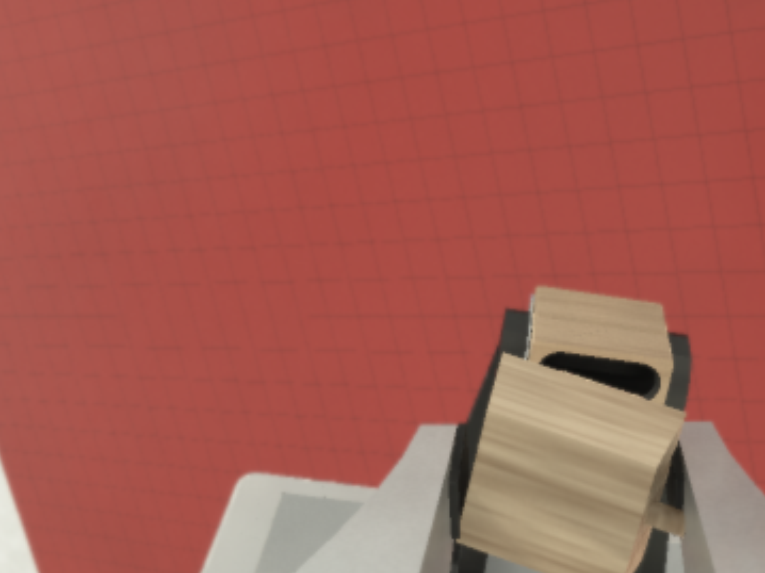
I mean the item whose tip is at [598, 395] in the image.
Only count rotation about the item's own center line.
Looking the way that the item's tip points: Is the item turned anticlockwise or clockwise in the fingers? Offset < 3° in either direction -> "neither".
Clockwise
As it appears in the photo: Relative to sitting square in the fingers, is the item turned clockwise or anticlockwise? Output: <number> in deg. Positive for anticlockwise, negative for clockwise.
-13.9
